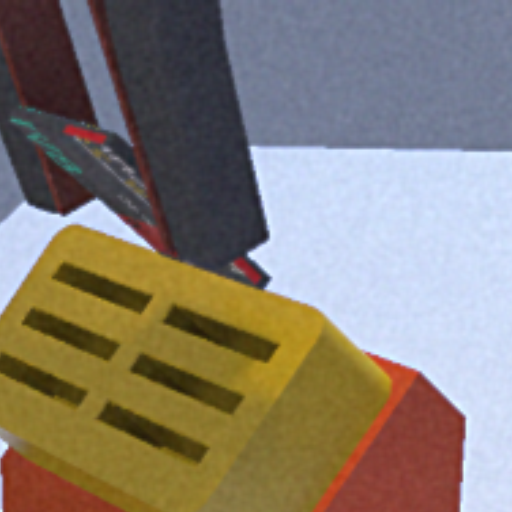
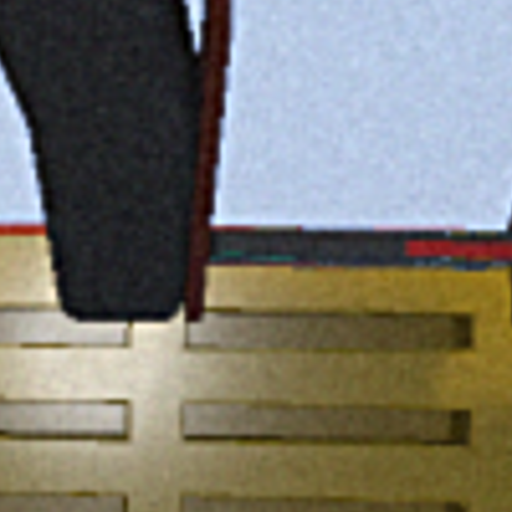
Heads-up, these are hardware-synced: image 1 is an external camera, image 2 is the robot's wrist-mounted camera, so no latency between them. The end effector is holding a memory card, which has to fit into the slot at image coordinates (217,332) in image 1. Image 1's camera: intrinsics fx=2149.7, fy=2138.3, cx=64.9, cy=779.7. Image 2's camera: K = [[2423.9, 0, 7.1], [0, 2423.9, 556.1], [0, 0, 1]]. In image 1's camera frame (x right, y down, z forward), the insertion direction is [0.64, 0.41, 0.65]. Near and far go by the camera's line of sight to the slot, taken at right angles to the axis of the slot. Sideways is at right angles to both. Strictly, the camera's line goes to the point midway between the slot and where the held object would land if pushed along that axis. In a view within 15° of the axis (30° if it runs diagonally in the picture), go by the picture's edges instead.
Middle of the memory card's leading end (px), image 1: (215, 267)
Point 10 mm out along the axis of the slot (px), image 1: (172, 291)
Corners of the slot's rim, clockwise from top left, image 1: (172, 303), (279, 343), (265, 363), (160, 321)
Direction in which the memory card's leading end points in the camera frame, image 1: [0.65, 0.40, 0.64]
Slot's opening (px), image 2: (329, 331)
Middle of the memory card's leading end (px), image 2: (339, 255)
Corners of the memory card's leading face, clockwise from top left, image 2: (198, 241), (483, 245), (482, 270), (197, 266)
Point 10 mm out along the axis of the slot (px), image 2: (341, 330)
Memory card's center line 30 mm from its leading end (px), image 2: (379, 244)
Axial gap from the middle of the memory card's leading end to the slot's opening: 6.5 mm
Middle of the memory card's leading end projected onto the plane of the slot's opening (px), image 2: (332, 258)
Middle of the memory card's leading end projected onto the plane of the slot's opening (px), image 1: (244, 293)

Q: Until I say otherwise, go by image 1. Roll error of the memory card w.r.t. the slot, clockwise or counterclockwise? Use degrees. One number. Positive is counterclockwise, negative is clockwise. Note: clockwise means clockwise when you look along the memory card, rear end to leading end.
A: 0

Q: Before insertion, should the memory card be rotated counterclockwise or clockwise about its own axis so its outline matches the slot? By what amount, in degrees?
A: 0 degrees

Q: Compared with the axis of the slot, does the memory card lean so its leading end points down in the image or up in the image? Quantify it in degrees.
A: Up, 1 degree

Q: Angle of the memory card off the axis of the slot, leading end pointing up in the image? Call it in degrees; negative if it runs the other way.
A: +1

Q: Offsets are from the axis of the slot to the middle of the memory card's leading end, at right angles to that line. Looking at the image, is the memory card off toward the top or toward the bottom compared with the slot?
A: It's off toward the top of the image.

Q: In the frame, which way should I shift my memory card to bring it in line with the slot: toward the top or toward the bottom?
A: bottom

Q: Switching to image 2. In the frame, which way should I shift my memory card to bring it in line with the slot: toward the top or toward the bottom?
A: bottom

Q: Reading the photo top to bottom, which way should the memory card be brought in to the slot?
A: Toward the bottom

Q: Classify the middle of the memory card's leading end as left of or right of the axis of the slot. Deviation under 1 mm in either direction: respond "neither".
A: neither
